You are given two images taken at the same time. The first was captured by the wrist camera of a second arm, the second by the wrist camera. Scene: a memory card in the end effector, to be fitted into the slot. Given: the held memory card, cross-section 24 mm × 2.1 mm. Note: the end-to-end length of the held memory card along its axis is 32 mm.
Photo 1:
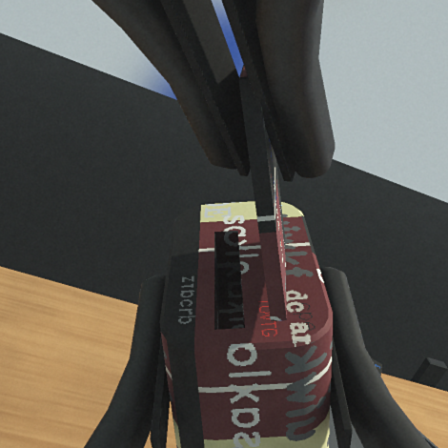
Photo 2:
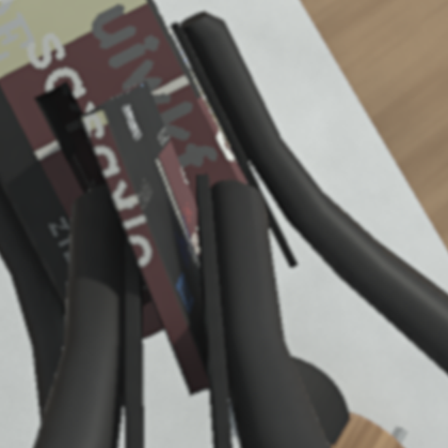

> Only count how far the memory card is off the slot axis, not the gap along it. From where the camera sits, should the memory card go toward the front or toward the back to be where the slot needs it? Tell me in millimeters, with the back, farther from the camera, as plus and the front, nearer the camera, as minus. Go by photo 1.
+2 mm

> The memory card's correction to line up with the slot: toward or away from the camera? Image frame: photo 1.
Away
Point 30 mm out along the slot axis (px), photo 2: (89, 263)
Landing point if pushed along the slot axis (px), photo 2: (178, 184)
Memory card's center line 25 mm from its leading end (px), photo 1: (259, 110)
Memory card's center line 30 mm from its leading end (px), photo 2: (149, 246)

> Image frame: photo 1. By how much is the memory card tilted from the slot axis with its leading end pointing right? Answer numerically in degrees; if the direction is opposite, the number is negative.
5

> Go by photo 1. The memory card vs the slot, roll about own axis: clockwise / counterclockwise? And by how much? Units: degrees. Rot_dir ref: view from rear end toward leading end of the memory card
Clockwise, 6 deg

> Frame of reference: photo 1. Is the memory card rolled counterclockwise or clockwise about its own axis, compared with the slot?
Clockwise
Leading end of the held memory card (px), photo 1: (278, 273)
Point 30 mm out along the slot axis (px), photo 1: (215, 83)
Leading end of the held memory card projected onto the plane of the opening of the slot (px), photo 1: (278, 280)
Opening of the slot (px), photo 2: (104, 194)
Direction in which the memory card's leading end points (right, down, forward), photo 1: [0.14, 0.92, 0.38]

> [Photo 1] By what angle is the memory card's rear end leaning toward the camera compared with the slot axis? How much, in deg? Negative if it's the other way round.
-4

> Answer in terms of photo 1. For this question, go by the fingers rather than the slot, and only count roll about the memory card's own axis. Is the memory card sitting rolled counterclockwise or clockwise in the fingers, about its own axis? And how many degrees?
Counterclockwise, 19 deg
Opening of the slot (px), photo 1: (227, 273)
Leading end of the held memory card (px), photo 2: (178, 186)

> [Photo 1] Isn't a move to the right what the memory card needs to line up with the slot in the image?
No

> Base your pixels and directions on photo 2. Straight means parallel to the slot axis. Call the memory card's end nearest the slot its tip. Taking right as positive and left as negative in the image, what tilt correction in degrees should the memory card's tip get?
-6°

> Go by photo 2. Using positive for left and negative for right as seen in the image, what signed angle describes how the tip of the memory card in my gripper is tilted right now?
-6°
